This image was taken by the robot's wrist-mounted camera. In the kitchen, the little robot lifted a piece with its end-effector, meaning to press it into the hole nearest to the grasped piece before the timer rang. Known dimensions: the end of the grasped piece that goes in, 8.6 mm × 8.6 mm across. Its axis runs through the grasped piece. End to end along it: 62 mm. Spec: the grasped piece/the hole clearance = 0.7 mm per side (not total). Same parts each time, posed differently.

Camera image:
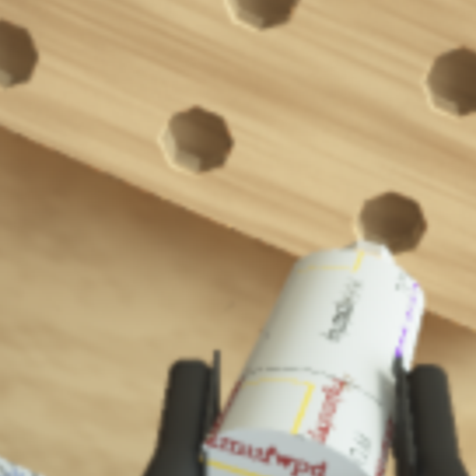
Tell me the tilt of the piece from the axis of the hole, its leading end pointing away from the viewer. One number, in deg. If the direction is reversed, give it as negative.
4.8
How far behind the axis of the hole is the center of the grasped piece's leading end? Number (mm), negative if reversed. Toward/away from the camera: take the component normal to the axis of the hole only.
-1.9
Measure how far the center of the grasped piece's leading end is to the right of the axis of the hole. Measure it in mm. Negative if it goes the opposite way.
-3.6
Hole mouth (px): [390, 225]
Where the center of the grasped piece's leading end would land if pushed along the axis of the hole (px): [366, 213]

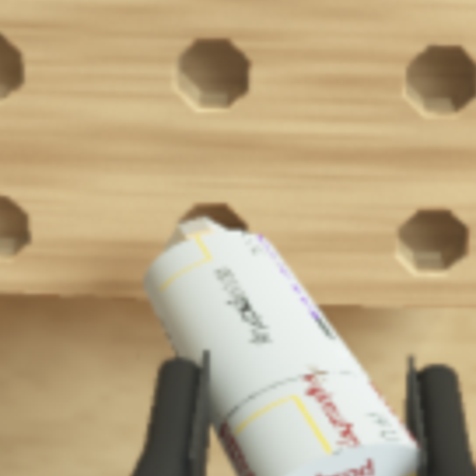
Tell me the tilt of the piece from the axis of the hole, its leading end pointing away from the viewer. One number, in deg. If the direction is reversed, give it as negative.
4.9
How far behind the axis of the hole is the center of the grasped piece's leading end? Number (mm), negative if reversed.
-3.8
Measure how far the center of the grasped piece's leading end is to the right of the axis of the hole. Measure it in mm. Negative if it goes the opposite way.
-1.8
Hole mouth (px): [211, 237]
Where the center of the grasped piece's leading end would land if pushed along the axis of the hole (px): [202, 211]

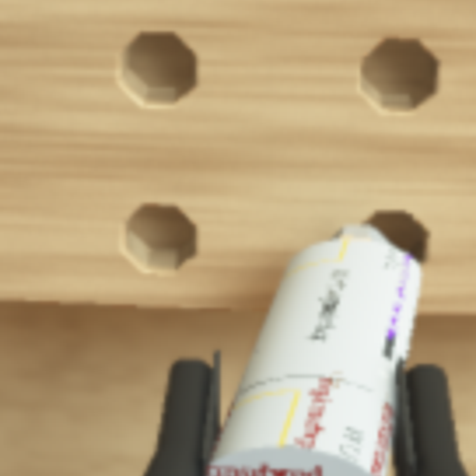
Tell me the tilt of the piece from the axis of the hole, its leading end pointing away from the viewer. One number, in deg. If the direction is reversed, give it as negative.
4.3
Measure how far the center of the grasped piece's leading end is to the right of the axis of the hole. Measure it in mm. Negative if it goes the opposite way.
-4.3
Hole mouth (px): [390, 245]
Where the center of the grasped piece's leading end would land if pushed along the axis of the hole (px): [358, 247]

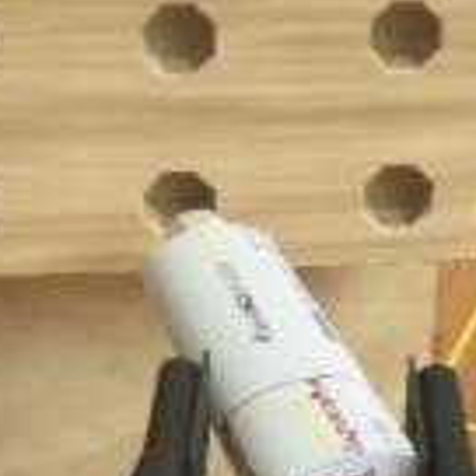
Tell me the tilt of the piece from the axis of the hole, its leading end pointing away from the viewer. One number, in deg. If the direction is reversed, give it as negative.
-1.1
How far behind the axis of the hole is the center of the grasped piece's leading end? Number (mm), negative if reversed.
-0.4
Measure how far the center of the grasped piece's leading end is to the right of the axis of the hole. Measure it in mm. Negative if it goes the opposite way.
1.5
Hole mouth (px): [178, 205]
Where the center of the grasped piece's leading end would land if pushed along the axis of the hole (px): [188, 201]

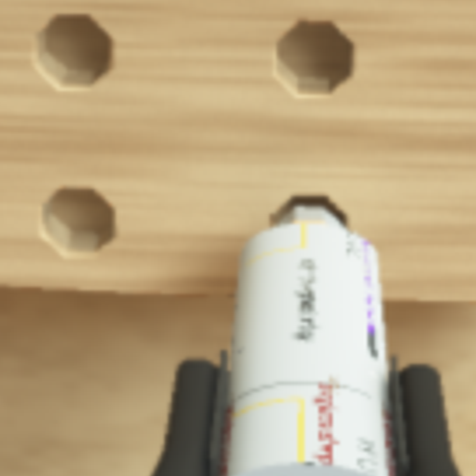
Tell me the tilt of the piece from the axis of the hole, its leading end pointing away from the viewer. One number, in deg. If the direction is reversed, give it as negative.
0.0
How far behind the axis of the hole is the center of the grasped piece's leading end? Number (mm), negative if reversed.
0.0
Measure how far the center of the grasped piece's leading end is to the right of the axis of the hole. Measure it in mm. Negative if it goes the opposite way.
0.0
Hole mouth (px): [308, 230]
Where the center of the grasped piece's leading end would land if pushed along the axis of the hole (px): [308, 230]
